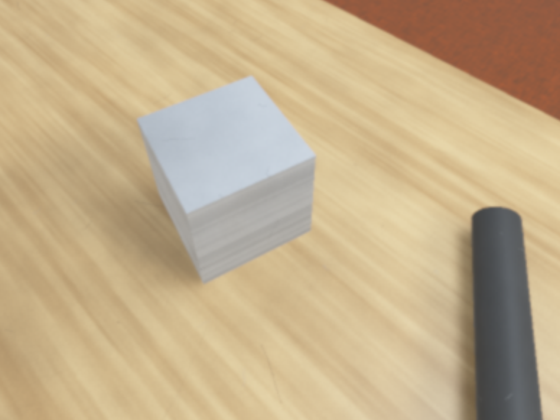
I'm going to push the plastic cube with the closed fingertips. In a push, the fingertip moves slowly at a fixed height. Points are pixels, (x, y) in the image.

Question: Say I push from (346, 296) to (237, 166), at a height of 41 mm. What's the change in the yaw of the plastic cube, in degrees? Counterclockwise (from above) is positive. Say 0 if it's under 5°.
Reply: 0
